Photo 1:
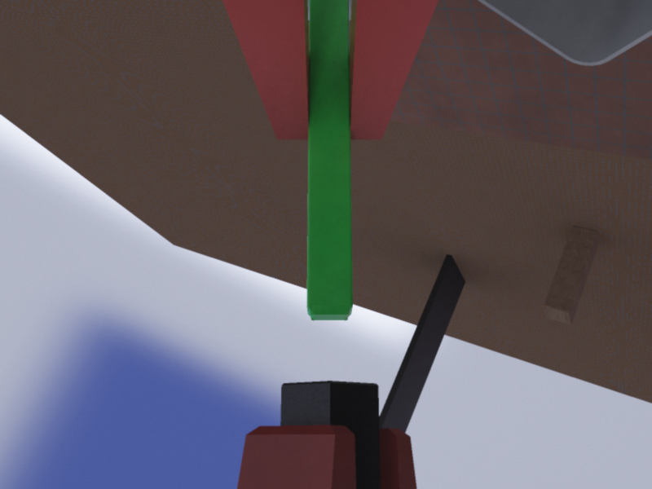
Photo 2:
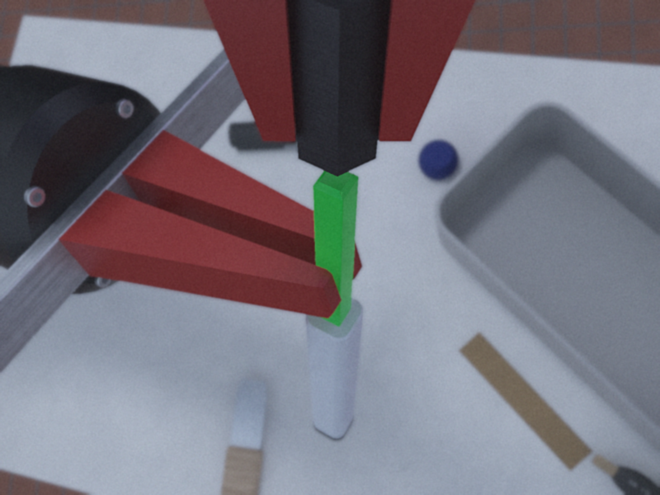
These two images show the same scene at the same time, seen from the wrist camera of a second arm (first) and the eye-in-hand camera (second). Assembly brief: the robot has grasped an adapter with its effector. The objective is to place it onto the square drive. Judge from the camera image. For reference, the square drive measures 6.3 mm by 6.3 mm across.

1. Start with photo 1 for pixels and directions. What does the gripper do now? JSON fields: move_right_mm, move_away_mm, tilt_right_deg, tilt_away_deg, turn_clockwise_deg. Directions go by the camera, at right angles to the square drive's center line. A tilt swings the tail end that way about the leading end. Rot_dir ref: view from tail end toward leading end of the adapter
{"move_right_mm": 0.0, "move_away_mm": -0.1, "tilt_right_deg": 0, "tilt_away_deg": 0, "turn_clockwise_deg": 0}
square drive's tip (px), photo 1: (329, 317)
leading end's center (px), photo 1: (329, 385)
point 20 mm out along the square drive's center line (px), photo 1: (330, 467)
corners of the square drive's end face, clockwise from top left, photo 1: (310, 313), (348, 313), (347, 320), (311, 320)
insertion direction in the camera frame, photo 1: [0.00, -0.95, 0.30]
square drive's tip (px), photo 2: (335, 178)
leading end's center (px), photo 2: (336, 142)
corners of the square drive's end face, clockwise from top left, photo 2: (330, 162), (355, 173), (341, 194), (315, 182)
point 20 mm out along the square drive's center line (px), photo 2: (336, 95)
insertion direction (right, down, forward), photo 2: [0.00, 0.53, 0.85]
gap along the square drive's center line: 9 mm
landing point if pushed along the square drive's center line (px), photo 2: (336, 178)
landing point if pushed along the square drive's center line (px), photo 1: (329, 317)
